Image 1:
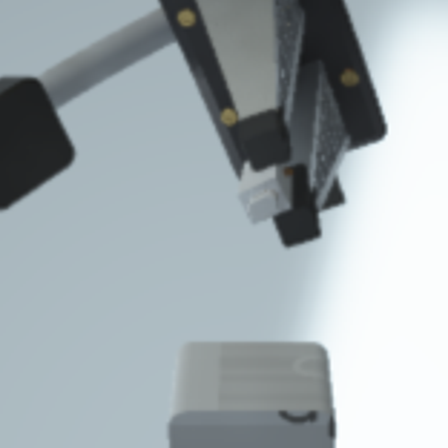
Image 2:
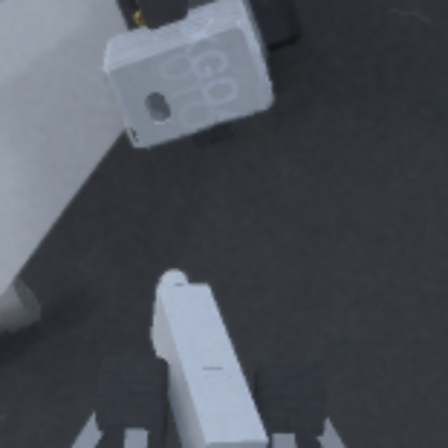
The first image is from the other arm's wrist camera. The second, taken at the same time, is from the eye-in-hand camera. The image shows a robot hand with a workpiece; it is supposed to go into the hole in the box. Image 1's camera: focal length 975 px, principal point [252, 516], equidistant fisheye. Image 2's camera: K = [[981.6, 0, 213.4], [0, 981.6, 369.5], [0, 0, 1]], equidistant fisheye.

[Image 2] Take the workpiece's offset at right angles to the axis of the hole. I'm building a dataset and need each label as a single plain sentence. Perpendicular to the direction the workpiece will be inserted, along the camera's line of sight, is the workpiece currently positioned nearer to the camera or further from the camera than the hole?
It is positioned nearer to the camera.
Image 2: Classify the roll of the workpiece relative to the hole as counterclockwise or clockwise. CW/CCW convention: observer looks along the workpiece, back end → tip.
Clockwise
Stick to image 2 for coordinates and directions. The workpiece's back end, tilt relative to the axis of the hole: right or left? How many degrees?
10° right
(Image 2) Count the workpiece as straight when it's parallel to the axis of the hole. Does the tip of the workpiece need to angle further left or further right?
Further right
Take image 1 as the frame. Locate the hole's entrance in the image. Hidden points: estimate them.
[266, 386]
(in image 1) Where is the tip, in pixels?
[262, 208]
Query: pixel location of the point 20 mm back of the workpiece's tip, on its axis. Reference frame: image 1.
[266, 184]
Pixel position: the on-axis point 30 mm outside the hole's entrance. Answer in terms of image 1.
[264, 277]
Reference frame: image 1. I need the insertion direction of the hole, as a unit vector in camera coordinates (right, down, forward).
[0.00, 0.68, -0.74]
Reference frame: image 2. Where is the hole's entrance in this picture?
[157, 108]
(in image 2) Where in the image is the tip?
[172, 287]
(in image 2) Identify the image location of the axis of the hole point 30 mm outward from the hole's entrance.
[155, 181]
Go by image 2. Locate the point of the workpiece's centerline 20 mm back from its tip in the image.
[201, 376]
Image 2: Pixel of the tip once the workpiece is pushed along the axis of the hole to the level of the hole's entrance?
[171, 103]
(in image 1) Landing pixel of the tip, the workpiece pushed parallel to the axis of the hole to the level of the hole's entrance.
[266, 403]
